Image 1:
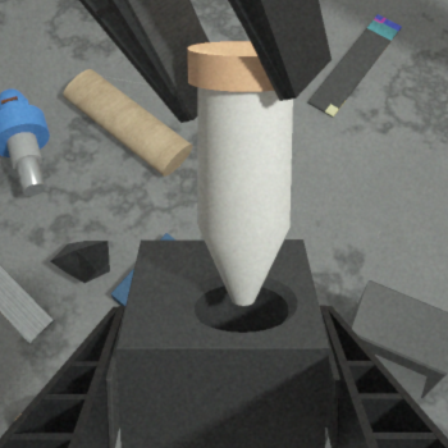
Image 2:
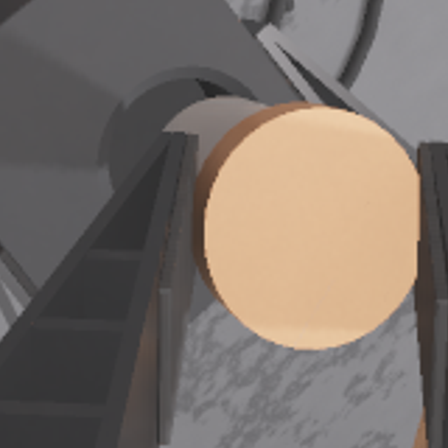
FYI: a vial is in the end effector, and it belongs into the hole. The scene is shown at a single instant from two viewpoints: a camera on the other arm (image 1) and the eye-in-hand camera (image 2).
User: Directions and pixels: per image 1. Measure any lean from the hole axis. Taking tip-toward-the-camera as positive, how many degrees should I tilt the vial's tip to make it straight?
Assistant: -4 degrees

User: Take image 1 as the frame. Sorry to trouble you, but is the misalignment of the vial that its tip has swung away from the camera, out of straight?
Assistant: No

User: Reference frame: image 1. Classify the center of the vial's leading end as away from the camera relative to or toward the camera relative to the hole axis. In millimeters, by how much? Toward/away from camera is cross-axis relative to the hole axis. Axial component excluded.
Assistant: toward, 0.4 mm

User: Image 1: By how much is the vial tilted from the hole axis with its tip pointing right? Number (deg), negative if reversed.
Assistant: 0

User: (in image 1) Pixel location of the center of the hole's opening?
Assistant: x=241, y=300

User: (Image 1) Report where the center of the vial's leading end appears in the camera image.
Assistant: x=243, y=300

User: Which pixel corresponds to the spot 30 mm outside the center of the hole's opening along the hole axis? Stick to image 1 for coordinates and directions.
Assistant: x=242, y=182

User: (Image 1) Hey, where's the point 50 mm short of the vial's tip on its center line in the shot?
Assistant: x=245, y=91

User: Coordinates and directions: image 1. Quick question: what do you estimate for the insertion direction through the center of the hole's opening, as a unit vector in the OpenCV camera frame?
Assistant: [0.01, 0.96, 0.29]

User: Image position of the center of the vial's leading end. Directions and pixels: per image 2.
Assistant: x=191, y=160

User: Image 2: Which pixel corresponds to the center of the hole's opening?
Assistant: x=187, y=159

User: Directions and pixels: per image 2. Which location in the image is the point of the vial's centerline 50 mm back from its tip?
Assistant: x=292, y=213

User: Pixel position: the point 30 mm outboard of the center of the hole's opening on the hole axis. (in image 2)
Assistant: x=251, y=203

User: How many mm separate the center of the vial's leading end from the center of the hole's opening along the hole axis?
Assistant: 0.3 mm

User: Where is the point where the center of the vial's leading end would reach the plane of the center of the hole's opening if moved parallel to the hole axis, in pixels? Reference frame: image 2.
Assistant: x=191, y=159

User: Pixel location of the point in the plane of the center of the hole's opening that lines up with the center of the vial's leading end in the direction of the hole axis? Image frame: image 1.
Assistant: x=243, y=301

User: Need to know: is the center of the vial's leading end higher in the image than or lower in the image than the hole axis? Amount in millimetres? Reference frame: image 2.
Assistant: lower, 0.1 mm
